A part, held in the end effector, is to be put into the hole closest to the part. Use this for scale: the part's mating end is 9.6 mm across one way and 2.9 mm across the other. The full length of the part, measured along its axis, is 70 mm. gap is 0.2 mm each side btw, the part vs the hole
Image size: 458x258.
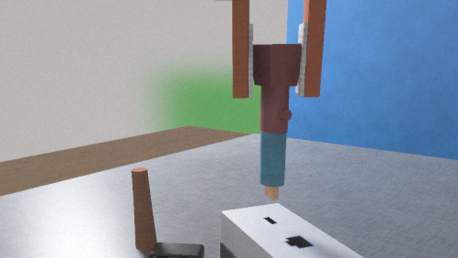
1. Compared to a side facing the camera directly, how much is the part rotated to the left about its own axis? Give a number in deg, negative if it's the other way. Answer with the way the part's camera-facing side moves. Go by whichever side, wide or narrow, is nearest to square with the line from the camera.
-27.6
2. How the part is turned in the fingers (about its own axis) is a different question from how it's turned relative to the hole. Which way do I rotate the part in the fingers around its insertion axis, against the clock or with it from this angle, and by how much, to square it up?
With the clock, 24.6°
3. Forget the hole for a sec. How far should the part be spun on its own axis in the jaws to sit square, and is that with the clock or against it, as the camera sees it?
24.6 degrees with the clock
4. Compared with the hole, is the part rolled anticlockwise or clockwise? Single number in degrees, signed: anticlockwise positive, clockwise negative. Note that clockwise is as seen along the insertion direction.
0.0
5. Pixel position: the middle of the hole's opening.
(270, 220)
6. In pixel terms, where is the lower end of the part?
(271, 197)
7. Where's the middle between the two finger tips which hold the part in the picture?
(274, 95)
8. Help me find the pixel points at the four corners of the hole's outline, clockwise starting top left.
(263, 217), (268, 216), (277, 223), (271, 224)
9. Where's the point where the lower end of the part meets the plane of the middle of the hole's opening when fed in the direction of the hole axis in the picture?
(270, 220)
